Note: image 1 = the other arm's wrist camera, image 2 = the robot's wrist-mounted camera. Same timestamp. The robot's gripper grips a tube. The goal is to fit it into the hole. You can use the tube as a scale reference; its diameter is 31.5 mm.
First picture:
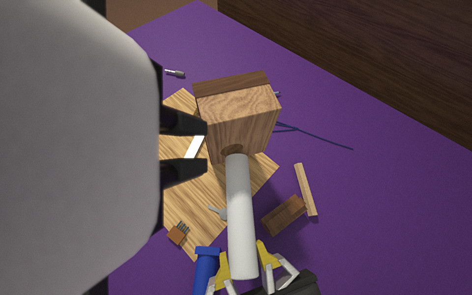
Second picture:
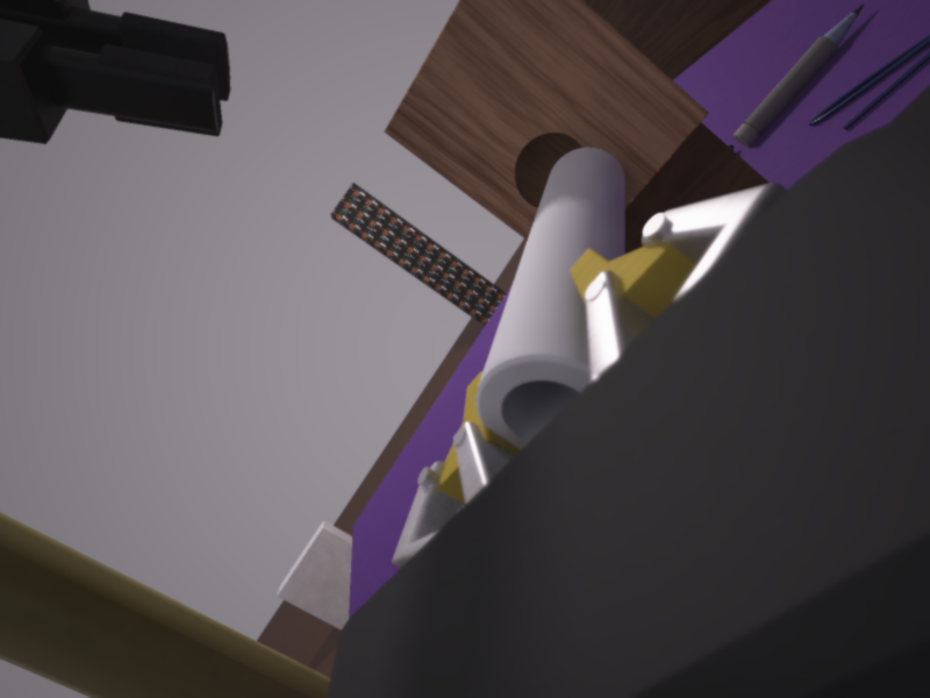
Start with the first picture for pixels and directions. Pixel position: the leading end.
[236, 158]

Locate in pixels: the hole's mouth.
[231, 150]

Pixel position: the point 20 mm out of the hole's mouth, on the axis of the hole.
[236, 163]

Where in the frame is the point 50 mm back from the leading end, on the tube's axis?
[238, 194]

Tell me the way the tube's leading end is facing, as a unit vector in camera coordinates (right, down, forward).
[-0.06, -0.89, 0.46]

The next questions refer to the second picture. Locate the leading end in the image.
[585, 186]

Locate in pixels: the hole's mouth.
[551, 172]

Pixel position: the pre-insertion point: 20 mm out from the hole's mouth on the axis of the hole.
[553, 179]

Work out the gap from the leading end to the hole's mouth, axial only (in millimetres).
7.6 mm

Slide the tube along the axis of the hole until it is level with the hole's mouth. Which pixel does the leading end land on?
[583, 183]

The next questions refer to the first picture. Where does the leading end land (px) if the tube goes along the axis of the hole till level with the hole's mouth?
[234, 153]

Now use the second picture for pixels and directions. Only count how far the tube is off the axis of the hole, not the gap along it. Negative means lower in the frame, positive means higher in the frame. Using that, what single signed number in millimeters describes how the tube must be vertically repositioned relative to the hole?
+4.2 mm

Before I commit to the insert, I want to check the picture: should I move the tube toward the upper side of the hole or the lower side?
Move it toward the upper side in the picture.

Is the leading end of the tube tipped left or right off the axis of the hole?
Right

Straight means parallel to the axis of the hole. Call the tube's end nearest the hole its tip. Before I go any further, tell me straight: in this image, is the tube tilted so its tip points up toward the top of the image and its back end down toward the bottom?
Yes
